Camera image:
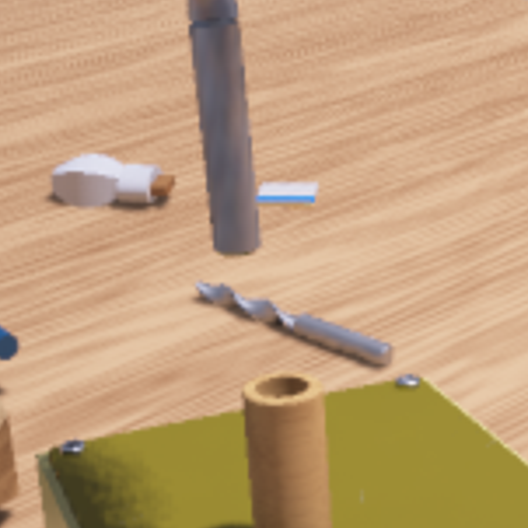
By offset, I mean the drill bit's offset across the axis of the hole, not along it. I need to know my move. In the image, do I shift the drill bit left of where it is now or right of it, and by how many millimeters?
Right of it, 6 mm
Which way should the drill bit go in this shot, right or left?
It should go right.
